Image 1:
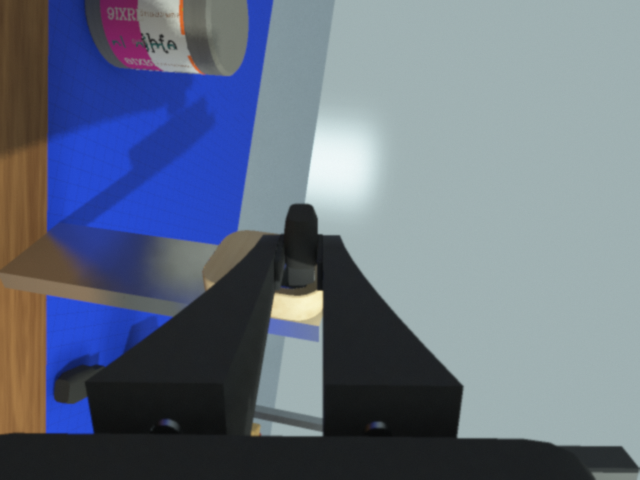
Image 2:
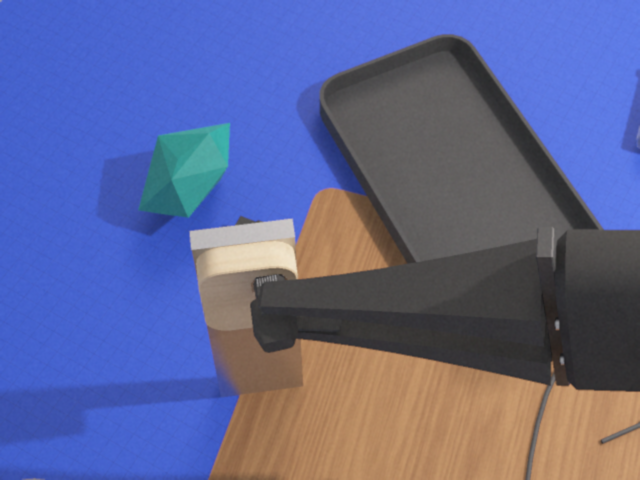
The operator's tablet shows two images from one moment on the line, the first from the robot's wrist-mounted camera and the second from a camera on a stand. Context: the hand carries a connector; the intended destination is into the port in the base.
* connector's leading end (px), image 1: [302, 275]
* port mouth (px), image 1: [294, 277]
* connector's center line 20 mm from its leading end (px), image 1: [301, 236]
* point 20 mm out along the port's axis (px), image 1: [293, 237]
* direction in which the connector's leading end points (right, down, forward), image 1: [-0.01, 0.83, 0.57]
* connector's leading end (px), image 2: [269, 281]
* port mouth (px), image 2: [269, 282]
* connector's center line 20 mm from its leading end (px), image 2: [274, 322]
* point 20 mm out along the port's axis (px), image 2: [274, 323]
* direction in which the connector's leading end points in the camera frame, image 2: [-0.14, -0.85, 0.52]
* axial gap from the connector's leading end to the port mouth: 1.3 mm
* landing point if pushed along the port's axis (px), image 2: [268, 278]
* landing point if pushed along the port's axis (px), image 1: [302, 278]
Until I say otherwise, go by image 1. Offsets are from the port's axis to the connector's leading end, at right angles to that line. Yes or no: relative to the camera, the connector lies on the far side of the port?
No
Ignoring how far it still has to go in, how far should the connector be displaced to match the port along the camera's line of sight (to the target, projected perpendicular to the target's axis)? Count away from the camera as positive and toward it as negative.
+0.8 mm
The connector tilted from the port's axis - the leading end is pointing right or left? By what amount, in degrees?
0°
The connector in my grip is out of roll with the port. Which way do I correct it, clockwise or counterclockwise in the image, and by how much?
Clockwise, by 12°.
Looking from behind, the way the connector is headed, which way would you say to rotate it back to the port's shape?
Clockwise.
